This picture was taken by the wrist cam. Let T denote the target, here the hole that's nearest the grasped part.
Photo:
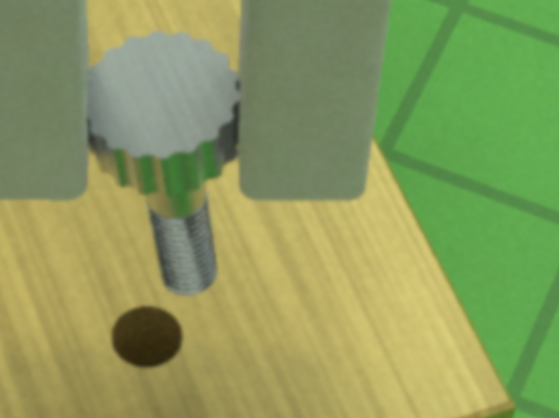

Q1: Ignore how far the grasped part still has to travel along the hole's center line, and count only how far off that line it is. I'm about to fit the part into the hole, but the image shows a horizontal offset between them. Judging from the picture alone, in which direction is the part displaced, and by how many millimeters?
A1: Right, 2.9 mm.

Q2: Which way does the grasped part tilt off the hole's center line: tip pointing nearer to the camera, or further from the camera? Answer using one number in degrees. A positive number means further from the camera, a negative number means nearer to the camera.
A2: 0

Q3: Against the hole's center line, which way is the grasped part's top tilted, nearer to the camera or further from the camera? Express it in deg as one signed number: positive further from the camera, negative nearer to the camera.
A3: 0

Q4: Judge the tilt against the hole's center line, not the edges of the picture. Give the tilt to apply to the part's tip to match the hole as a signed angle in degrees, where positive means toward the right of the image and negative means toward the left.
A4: -6°

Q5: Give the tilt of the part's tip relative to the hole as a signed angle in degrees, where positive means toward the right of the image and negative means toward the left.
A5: +6°
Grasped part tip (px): (189, 272)
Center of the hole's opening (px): (146, 336)
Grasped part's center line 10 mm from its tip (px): (175, 187)
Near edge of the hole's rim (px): (146, 367)
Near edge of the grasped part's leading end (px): (189, 297)
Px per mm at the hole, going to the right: 14.3
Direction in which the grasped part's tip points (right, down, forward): [0.09, 0.59, 0.80]

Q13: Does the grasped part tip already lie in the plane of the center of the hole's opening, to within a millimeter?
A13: No
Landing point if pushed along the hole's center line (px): (187, 339)
